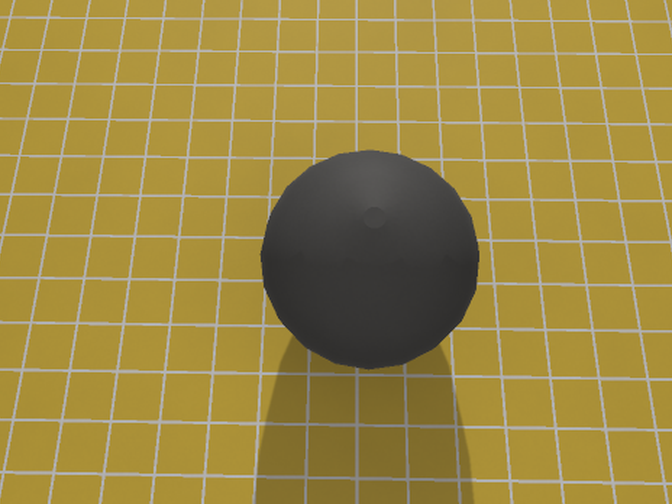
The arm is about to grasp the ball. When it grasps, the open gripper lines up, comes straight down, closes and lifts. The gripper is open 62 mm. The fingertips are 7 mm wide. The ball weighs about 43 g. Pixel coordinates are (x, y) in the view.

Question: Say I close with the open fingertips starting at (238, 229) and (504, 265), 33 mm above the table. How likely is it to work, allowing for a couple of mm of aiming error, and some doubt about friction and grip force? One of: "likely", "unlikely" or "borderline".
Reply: borderline
